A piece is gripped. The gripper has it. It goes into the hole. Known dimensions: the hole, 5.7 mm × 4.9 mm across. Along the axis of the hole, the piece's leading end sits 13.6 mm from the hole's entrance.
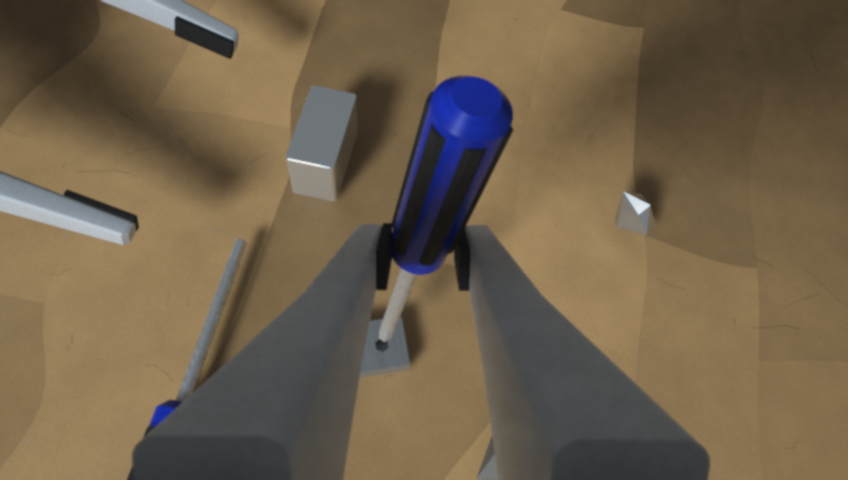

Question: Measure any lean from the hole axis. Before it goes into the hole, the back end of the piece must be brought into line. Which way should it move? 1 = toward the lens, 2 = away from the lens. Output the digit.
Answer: 1

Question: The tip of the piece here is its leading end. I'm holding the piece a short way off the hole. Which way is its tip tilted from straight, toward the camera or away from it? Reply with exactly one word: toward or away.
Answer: toward

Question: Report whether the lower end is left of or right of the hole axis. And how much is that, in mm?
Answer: 1 mm right

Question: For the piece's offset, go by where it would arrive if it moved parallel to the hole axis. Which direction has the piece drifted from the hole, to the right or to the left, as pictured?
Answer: It has drifted to the right.

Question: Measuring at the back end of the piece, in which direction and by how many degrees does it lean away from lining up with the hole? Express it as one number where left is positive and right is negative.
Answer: -6°

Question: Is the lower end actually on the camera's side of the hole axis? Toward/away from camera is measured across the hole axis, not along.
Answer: yes

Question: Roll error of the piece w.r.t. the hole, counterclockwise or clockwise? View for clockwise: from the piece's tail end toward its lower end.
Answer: clockwise

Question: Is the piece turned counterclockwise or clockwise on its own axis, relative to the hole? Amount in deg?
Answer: 11° clockwise
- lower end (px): (384, 335)
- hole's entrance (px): (382, 344)
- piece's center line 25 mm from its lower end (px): (394, 309)
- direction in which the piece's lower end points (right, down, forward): [-0.18, 0.47, 0.87]
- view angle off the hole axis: 17°
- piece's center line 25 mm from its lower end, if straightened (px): (386, 311)
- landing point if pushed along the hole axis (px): (383, 346)
